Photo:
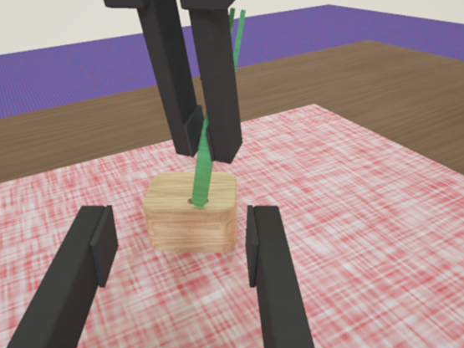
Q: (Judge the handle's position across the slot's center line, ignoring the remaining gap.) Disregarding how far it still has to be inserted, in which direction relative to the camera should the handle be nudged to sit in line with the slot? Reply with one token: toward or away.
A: away
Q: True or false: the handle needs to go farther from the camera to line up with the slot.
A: True
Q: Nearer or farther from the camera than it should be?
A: nearer
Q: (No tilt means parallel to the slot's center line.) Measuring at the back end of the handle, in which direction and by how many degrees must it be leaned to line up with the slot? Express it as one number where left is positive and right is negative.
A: +11°
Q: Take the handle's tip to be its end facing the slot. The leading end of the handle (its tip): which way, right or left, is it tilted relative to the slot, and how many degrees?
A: Left, 11°
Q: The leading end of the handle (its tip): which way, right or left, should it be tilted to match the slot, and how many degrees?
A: Right, 11°
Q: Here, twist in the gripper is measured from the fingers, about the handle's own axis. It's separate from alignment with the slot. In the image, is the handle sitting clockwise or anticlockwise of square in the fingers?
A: anticlockwise
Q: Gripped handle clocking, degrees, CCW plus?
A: +18°
